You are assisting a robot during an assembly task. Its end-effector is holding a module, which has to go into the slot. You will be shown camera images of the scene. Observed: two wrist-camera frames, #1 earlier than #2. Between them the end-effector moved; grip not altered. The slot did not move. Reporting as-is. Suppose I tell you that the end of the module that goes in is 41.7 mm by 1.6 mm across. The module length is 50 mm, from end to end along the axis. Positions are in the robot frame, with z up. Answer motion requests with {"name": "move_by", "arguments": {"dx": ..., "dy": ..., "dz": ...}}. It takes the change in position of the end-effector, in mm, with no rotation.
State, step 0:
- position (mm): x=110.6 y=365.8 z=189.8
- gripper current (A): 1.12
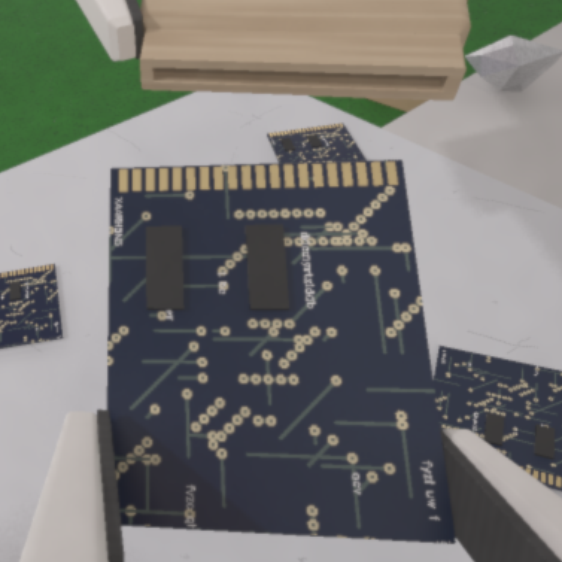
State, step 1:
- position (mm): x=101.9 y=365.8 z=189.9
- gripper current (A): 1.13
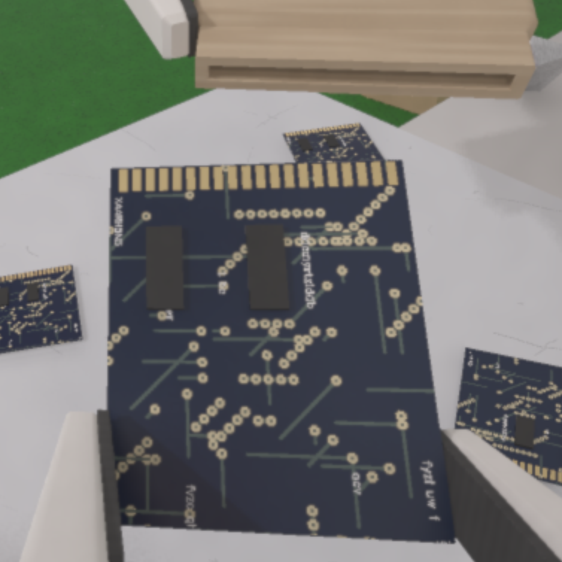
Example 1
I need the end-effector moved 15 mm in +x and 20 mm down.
{"name": "move_by", "arguments": {"dx": 15.0, "dy": 0.0, "dz": -20.0}}
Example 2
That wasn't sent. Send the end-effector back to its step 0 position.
{"name": "move_by", "arguments": {"dx": 8.7, "dy": 0.0, "dz": -0.1}}
